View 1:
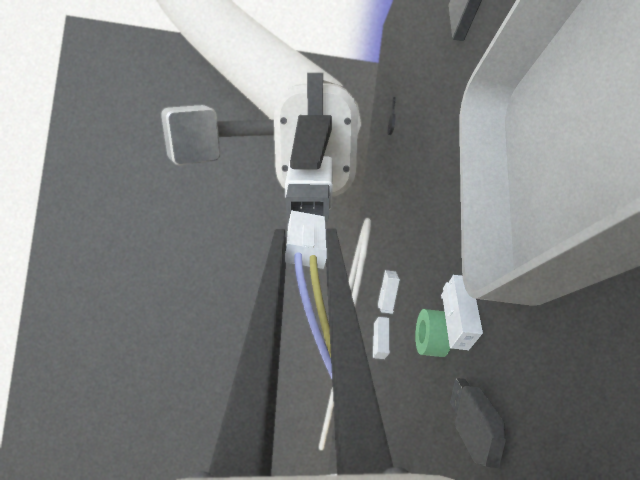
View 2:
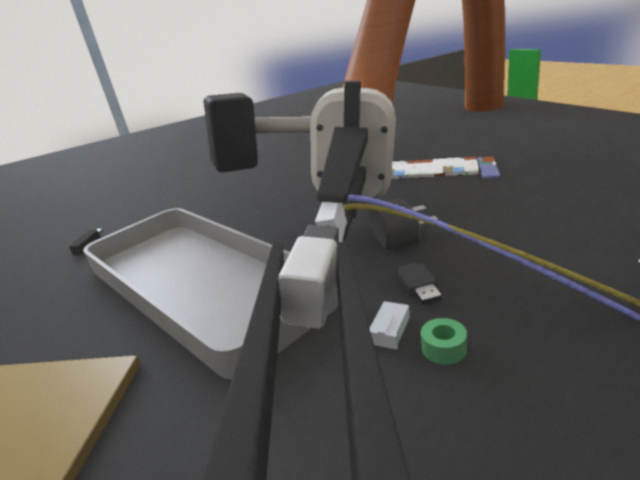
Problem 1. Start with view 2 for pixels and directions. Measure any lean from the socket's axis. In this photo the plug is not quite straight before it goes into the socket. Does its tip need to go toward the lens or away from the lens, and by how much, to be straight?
Away from the lens, 4.1°
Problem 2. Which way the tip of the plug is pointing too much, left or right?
It points too much to the right.
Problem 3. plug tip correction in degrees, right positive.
-2.3
